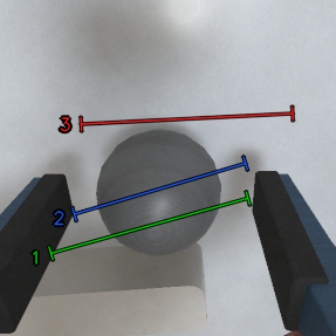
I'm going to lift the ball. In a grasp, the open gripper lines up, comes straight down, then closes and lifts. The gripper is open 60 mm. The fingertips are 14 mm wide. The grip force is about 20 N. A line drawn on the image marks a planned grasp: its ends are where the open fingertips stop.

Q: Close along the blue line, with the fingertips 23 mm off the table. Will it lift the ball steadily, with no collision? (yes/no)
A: yes
